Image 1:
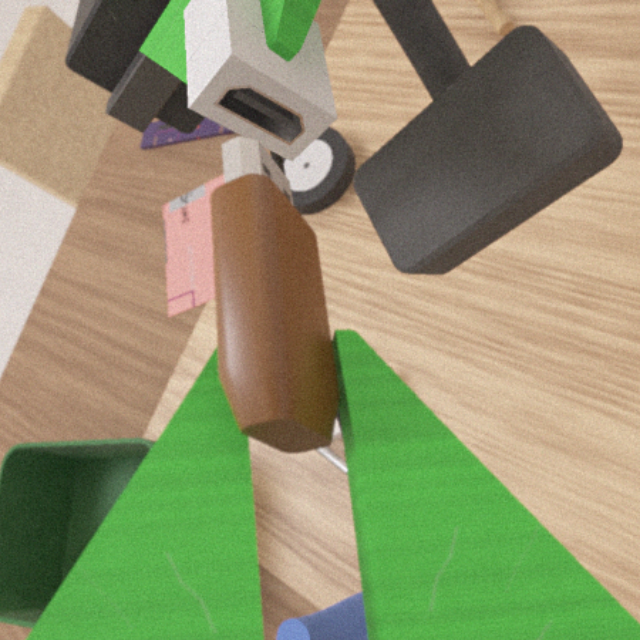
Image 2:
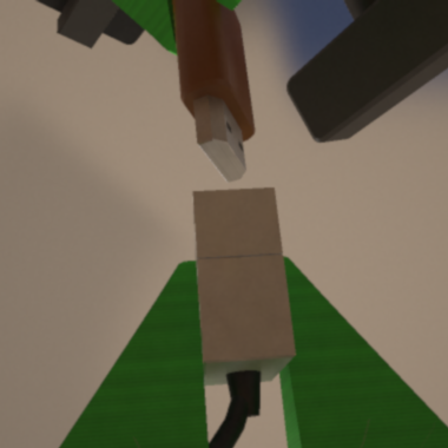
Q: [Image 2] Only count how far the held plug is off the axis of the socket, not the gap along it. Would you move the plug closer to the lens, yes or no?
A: Yes
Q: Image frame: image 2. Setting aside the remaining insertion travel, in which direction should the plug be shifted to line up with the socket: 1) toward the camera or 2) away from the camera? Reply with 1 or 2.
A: 1
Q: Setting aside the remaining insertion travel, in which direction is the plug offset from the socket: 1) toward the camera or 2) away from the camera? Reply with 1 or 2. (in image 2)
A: 2
